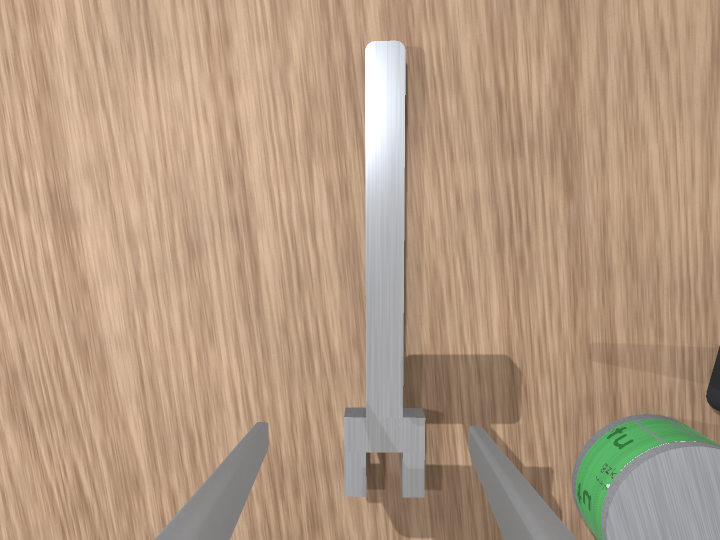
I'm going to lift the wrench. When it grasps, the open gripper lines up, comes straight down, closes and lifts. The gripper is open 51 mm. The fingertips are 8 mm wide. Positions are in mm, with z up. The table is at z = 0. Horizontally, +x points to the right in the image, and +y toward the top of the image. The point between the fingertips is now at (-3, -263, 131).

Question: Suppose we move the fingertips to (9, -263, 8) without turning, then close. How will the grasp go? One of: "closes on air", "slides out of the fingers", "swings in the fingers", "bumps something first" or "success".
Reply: success

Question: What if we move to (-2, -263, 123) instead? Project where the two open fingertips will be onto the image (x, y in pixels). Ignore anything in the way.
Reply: (280, 419) and (465, 422)

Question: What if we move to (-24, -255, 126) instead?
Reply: (197, 392) and (387, 395)

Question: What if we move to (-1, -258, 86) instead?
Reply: (304, 356) and (442, 358)

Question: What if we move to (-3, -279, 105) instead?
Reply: (290, 440) and (447, 443)

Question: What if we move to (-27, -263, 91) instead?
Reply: (230, 375) and (372, 377)
